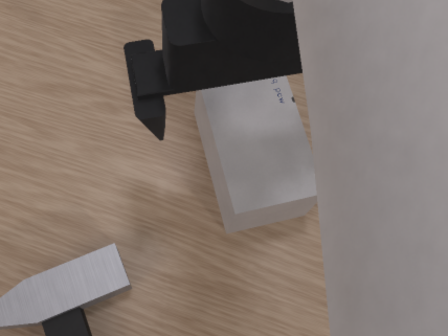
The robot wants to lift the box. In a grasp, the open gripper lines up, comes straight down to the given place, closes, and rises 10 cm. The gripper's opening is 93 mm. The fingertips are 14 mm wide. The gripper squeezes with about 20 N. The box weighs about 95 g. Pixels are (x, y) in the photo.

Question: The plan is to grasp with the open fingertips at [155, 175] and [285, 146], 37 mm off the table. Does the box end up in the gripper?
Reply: No
